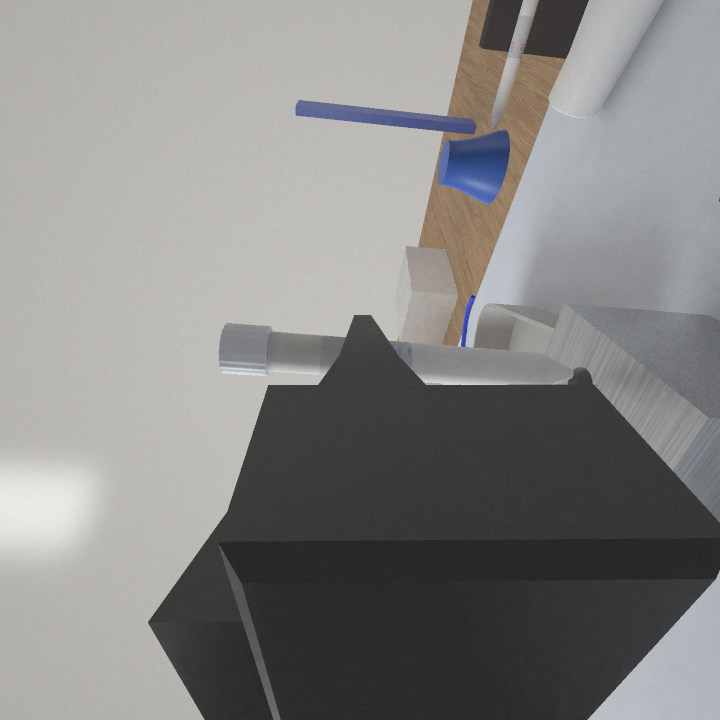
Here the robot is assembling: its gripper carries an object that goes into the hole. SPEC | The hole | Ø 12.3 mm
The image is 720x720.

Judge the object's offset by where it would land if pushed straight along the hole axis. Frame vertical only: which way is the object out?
Toward the top
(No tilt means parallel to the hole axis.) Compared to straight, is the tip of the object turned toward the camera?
No
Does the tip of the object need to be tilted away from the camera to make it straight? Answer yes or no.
no
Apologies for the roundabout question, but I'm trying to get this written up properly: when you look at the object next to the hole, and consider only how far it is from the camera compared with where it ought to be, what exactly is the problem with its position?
It's too close to the camera
